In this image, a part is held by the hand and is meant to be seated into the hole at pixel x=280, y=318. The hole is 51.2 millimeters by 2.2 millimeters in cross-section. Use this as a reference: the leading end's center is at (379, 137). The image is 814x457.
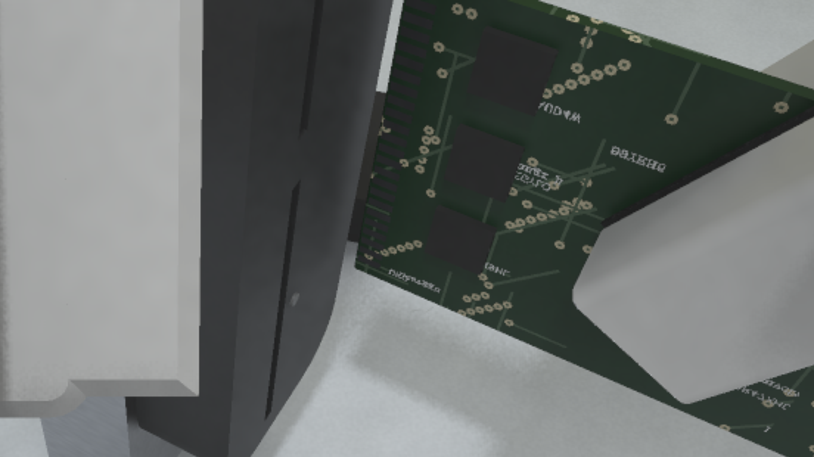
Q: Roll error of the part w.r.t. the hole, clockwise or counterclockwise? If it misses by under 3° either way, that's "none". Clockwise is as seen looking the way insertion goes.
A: none
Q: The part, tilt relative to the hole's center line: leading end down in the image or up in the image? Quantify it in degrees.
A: 0°
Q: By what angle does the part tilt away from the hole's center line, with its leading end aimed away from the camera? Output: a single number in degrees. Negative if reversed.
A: 1
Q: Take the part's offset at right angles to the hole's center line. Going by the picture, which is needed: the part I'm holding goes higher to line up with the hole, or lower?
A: lower
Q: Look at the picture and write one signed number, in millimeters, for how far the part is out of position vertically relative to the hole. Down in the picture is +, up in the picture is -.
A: -27 mm
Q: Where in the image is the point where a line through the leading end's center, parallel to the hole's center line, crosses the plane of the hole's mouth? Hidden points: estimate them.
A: (363, 131)
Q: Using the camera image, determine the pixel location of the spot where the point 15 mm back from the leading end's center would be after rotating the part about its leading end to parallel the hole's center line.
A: (488, 179)
